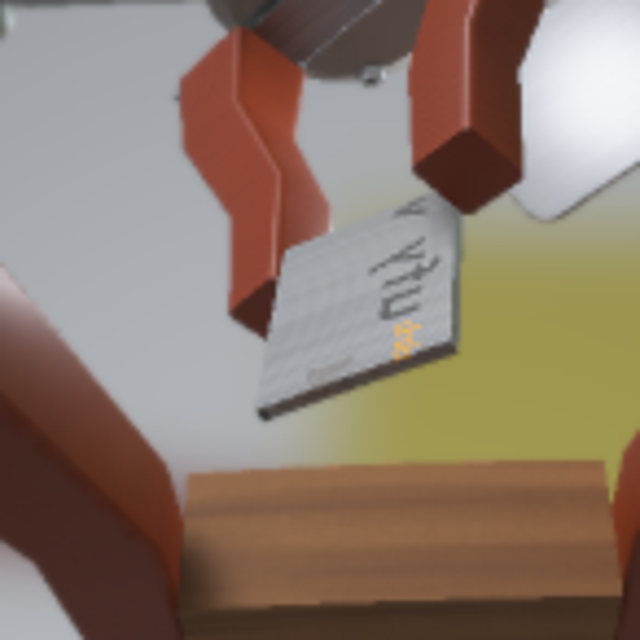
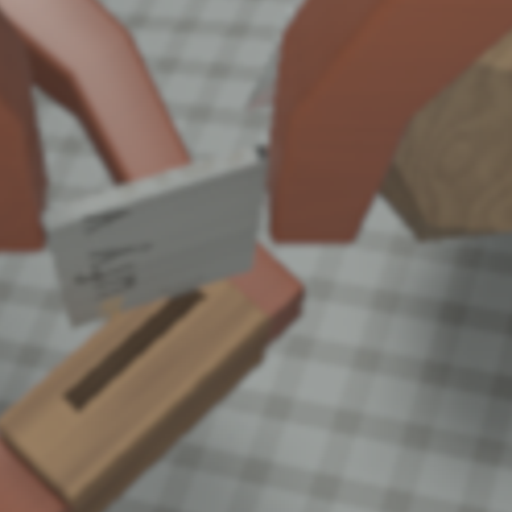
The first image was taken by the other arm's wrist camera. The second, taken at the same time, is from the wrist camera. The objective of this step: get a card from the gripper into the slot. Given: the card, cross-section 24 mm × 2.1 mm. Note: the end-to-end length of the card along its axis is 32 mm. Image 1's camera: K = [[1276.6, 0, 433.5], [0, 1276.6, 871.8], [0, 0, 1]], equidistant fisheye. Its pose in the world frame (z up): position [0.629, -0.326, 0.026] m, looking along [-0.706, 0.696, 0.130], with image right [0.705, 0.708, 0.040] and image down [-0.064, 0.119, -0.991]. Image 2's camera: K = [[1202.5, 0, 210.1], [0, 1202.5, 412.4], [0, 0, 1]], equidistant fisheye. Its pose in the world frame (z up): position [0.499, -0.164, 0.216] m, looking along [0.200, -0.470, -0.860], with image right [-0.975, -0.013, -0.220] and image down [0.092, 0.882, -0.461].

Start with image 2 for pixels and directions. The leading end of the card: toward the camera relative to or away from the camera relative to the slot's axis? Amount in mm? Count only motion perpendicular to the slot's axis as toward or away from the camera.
Toward, 2.0 mm
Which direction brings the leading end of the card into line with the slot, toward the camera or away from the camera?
Away
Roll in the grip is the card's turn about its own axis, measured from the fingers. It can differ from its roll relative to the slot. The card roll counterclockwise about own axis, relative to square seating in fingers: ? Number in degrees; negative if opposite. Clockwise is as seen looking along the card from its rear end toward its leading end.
17
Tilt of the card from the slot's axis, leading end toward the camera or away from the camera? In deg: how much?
Away, 7°
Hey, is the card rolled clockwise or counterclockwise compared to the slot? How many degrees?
Clockwise, 26°
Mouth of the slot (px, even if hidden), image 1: (369,498)
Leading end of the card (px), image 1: (353,382)
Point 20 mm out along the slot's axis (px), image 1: (367,354)
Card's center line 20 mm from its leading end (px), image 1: (365,276)
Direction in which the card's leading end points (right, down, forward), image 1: [-0.03, 0.89, -0.46]
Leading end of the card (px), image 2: (159,292)
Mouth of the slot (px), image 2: (135,345)
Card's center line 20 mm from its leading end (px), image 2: (157,230)
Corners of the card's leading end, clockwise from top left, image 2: (66,315), (246,256), (251,271), (71,330)
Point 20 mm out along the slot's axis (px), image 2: (127,280)
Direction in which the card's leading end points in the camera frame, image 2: [-0.03, 0.25, 0.97]
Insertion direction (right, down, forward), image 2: [-0.01, 0.36, 0.93]
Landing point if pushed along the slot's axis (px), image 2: (163,355)
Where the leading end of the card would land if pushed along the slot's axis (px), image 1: (354,524)
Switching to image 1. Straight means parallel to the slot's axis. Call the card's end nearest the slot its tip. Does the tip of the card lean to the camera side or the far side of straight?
It leans to the camera side, by 5°.
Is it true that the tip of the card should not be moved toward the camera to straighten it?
Yes
